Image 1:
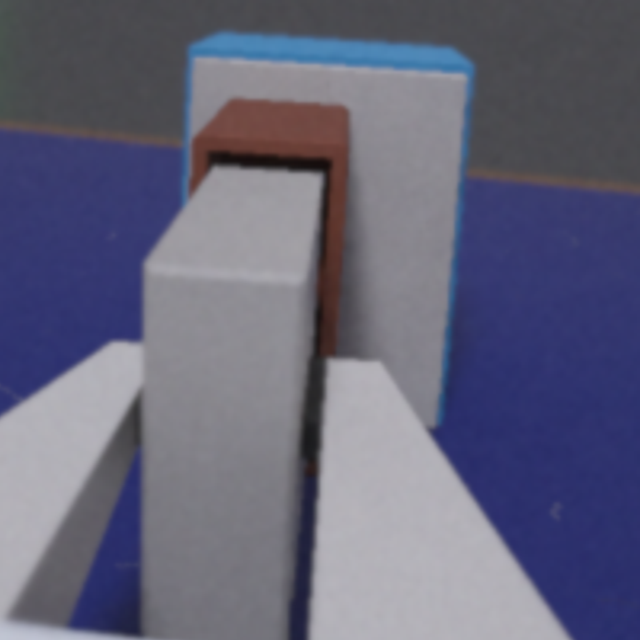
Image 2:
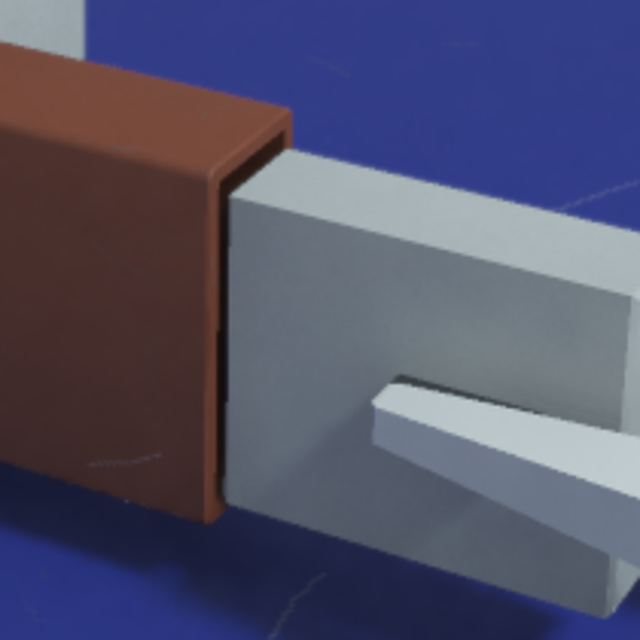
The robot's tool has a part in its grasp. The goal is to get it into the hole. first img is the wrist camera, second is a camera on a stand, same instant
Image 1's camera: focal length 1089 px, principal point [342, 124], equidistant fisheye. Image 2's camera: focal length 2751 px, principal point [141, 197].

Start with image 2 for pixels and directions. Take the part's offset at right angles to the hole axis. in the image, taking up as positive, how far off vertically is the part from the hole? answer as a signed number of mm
-1 mm
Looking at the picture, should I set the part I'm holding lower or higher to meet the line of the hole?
higher
